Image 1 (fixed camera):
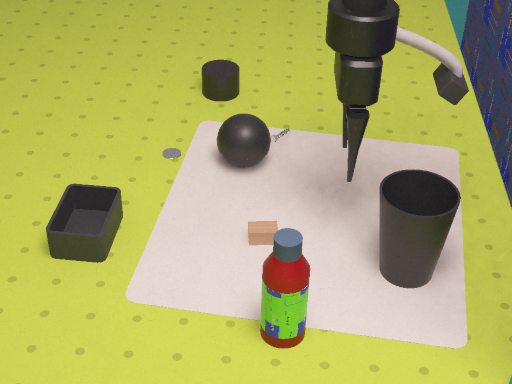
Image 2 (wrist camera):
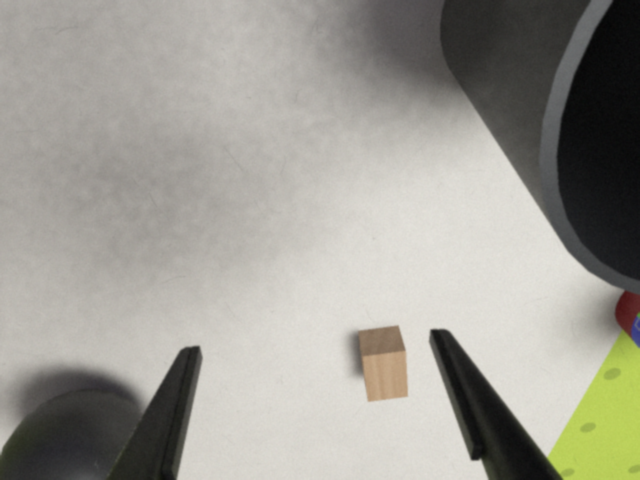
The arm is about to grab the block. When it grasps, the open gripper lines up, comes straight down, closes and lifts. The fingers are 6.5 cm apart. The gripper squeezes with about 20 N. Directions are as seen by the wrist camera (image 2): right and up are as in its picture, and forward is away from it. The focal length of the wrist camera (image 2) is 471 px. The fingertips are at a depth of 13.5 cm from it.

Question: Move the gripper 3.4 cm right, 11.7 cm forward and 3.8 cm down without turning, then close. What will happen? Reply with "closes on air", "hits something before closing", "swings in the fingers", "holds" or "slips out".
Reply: holds

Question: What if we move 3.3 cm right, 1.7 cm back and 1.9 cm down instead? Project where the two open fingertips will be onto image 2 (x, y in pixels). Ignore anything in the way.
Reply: (317, 444) and (576, 424)

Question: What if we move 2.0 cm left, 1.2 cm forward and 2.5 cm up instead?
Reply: (145, 262) and (355, 248)

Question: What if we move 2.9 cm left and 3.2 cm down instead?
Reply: (98, 465) and (326, 447)

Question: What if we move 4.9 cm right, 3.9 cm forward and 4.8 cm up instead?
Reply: (361, 194) and (536, 183)
